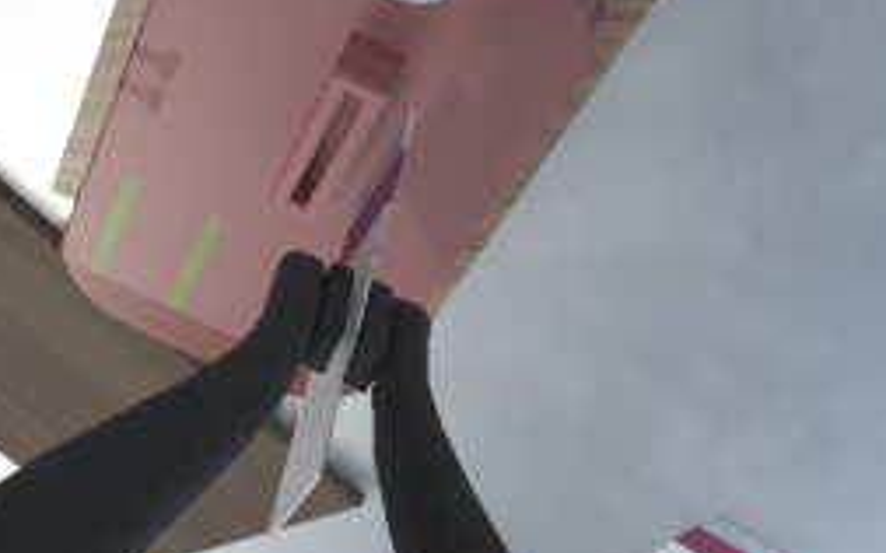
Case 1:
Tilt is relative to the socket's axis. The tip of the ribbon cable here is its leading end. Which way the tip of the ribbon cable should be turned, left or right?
It should be turned to the right.

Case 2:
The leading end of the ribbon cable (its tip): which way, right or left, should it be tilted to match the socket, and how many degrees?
Right, 6°

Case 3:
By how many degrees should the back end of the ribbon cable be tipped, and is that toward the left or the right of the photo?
6°, toward the left.

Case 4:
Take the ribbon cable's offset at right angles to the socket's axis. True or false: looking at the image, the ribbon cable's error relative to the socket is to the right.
True

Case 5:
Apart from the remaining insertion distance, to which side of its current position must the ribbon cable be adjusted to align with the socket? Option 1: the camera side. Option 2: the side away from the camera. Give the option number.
2

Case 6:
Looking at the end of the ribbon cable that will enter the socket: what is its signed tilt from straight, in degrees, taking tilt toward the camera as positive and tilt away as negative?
7°

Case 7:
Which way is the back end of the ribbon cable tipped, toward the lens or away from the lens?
Away from the lens

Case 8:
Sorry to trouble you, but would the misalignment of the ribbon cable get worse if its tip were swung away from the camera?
No
